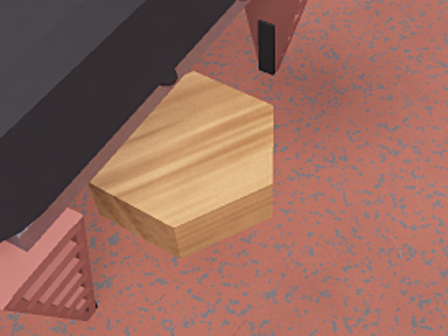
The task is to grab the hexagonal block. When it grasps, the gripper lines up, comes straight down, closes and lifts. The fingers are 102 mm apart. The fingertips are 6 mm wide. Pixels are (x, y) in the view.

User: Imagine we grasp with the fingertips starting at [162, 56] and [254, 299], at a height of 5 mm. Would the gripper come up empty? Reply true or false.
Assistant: false
